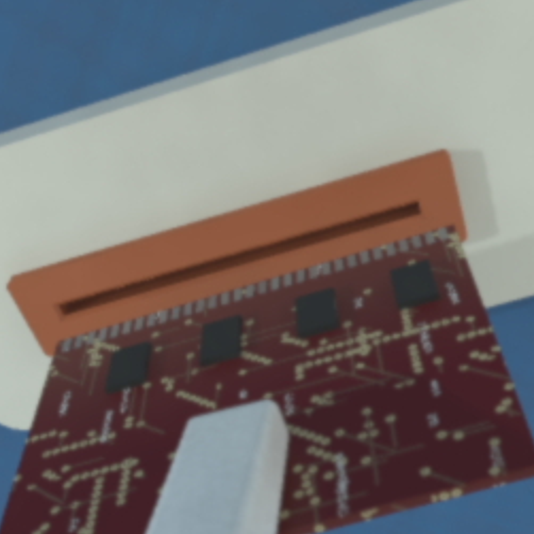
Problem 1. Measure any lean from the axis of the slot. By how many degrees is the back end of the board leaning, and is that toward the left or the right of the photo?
3°, toward the right.
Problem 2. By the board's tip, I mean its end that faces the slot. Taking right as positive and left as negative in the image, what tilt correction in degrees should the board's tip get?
3°
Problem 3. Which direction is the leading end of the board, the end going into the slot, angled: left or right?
left
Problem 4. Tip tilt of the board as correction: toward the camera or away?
As correction, the tip should be tilted 2° away from the camera.
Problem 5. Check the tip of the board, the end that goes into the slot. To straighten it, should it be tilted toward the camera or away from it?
Away from it
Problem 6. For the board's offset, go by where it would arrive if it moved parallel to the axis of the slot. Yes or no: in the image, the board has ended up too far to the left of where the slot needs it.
No
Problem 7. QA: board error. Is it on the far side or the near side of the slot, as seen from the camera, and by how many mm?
Near side, 3.6 mm
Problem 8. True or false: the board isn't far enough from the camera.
True
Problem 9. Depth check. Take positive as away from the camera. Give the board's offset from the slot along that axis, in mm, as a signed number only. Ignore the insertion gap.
-3.6
